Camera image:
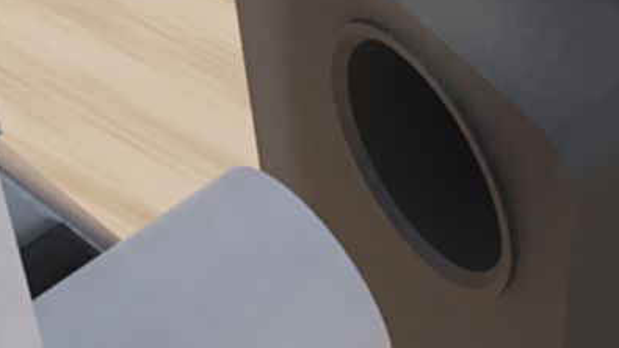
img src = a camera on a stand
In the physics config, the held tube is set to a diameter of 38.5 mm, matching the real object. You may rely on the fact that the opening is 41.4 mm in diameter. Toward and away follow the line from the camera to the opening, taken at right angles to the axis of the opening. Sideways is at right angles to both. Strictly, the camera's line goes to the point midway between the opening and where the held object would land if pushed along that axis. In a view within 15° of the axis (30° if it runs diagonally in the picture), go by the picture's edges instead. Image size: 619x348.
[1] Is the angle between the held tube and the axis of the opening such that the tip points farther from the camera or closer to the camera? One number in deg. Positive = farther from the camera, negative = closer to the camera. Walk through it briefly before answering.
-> If it were straight, the held tube would be seen about 74° from end-on
It's seen about 71° from end-on
Its back end leans 74 - 71 = 3° closer to the camera, so its tip points farther from the camera
So: 3
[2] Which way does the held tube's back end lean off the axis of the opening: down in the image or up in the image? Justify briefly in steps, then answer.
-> Tip at (302, 279)
10 mm back along its center line: (247, 322)
If it were straight, that would be at (242, 317)
The difference has a component of 6.8 px down in the image
At about 7.23 px/mm, that's 6.8 / 7.23 = 0.9 mm
Its back end leans asin(0.9 / 10) = 5° that way, so its tip points up in the image
So: down
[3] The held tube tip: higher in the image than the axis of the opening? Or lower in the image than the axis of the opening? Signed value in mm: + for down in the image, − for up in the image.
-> 6.5
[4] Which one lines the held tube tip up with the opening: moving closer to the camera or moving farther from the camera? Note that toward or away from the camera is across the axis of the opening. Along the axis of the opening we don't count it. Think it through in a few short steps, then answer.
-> Tip at (302, 279), opening at (411, 162)
Gap along the axis ≈ 25.7 mm
Pushed straight in, it lands at (443, 192)
Its miss has a component of 12.9 px closer to the camera
Scale that way ≈ 2.47 px/mm
Offset = 12.9 / 2.47 = 5.2 mm
So: farther
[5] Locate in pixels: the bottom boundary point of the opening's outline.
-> (477, 277)
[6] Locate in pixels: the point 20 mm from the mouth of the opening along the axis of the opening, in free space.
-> (304, 226)
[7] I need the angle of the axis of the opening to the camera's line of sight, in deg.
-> 68°
